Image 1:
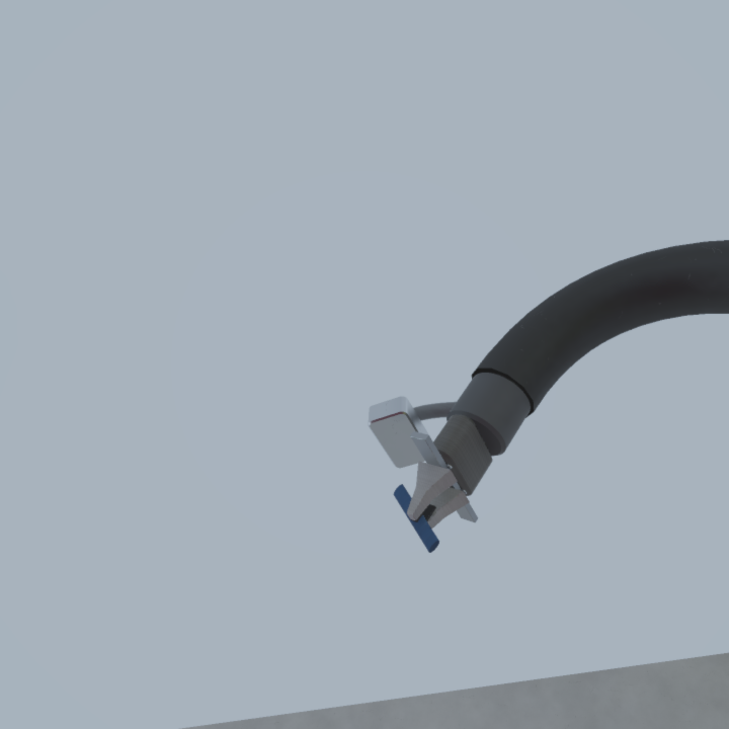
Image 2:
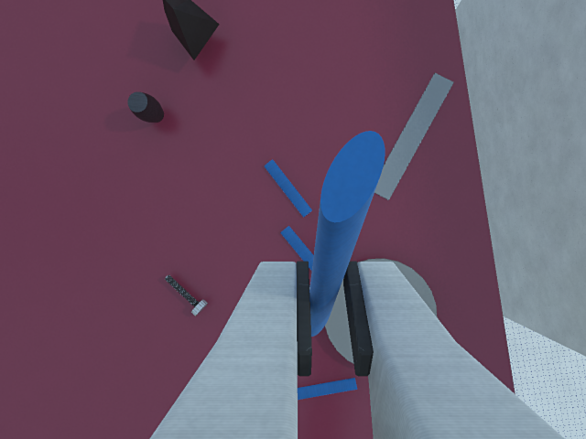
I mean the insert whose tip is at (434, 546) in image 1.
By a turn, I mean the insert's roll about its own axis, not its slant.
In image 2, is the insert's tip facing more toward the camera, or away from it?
away

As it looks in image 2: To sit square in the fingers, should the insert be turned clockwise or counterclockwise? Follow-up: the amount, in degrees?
counterclockwise, 26°

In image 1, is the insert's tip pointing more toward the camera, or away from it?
toward

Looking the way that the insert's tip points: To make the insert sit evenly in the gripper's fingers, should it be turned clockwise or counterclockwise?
counterclockwise
